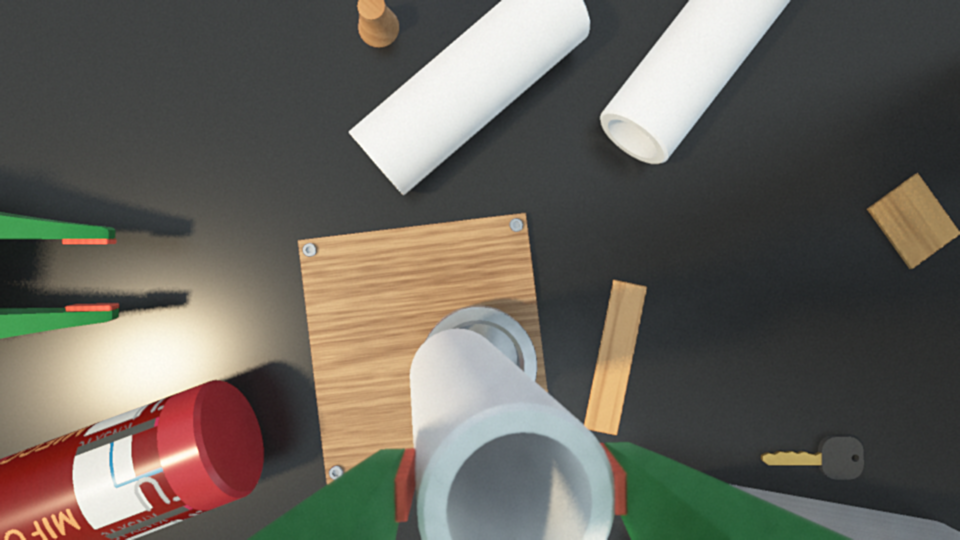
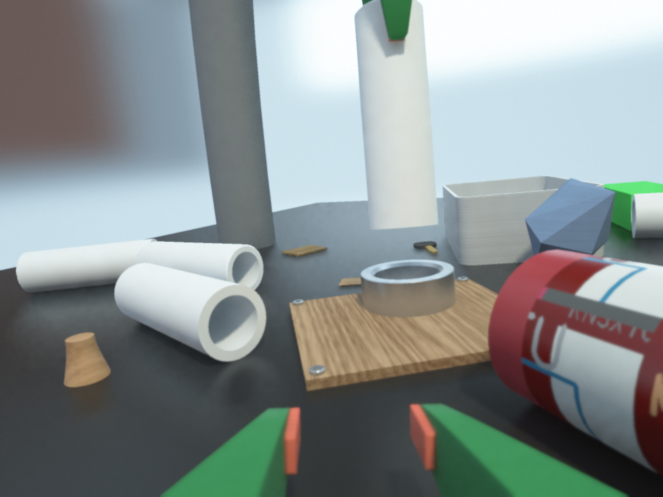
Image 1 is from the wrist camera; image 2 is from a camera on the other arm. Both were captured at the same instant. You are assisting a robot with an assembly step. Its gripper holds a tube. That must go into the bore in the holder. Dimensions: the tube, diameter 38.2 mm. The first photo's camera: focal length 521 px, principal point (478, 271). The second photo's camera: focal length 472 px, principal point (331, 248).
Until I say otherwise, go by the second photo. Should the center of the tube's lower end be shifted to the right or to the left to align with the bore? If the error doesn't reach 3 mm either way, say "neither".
neither
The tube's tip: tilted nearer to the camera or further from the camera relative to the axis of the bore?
nearer
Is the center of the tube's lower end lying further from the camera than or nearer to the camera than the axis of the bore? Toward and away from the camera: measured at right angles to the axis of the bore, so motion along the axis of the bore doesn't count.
nearer
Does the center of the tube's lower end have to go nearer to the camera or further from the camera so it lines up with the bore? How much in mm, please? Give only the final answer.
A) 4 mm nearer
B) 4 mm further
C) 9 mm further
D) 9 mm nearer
C
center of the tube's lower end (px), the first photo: (456, 374)
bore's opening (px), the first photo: (478, 366)
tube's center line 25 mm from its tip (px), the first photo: (463, 389)
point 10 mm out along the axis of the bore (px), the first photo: (478, 370)
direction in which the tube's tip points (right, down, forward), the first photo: [-0.14, -0.01, 0.99]
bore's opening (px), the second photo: (406, 270)
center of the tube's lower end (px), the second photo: (403, 226)
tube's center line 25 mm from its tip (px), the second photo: (400, 182)
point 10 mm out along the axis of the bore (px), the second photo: (405, 253)
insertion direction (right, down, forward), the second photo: [0.10, 0.98, 0.18]
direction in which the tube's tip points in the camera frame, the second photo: [0.08, 0.99, 0.06]
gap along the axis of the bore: 28 mm
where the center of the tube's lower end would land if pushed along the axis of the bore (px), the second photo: (407, 274)
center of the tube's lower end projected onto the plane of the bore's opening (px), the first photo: (458, 363)
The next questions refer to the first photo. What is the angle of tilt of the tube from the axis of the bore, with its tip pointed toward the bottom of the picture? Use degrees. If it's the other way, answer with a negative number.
-1.3
